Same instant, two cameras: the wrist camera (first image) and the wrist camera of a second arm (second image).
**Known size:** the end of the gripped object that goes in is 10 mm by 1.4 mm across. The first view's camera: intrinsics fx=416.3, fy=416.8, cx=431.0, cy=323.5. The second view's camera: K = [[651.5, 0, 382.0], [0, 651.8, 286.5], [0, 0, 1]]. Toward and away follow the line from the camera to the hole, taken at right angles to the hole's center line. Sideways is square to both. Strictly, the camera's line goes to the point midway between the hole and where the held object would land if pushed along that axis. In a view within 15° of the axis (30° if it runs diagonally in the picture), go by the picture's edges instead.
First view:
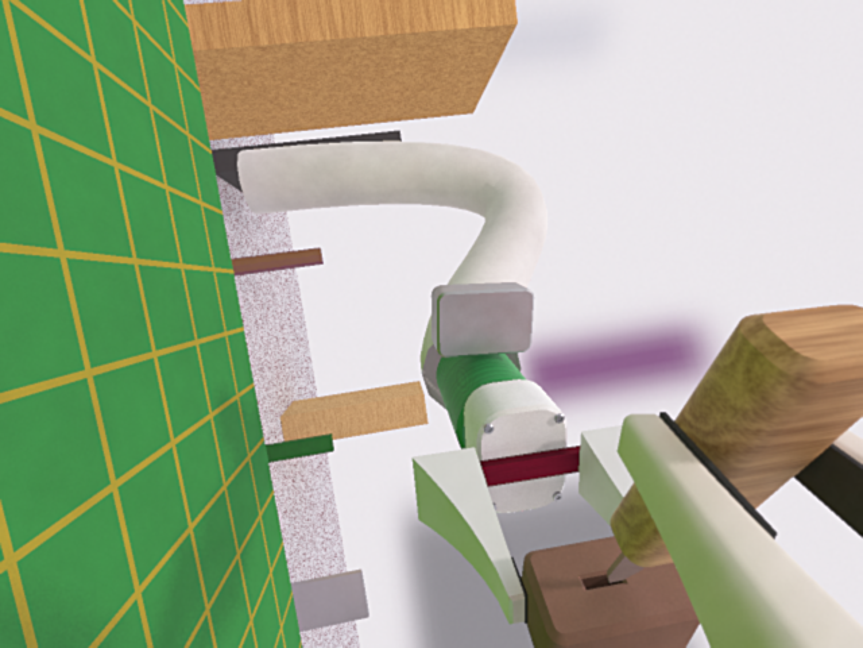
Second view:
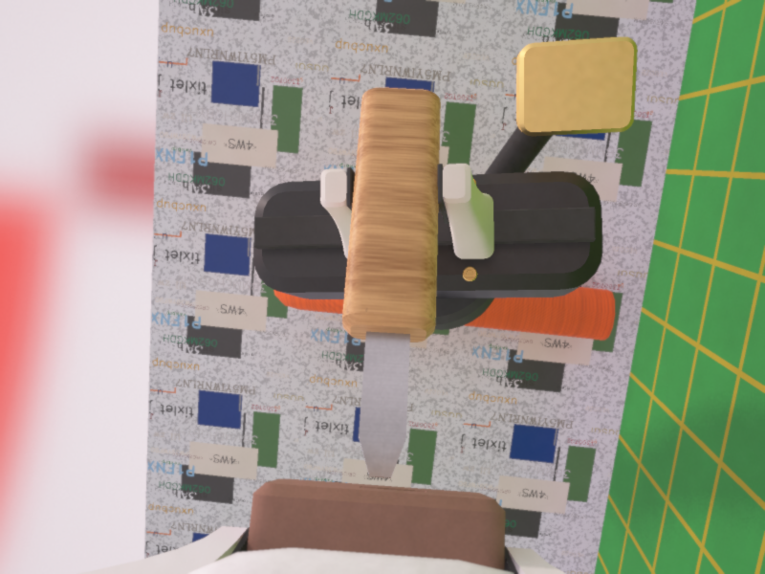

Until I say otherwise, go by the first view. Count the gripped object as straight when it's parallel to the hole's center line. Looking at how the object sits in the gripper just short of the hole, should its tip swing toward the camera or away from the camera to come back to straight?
Its tip should swing 8° toward the camera.
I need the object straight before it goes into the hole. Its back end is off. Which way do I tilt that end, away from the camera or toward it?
Away from the camera.
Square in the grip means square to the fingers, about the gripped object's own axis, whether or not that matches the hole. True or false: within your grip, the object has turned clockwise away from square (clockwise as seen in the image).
False
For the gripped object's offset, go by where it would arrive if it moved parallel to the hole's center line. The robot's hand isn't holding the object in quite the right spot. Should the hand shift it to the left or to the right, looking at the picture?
It should shift it to the left.
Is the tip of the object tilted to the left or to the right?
The tip is tilted to the left.
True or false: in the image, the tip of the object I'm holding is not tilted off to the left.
False
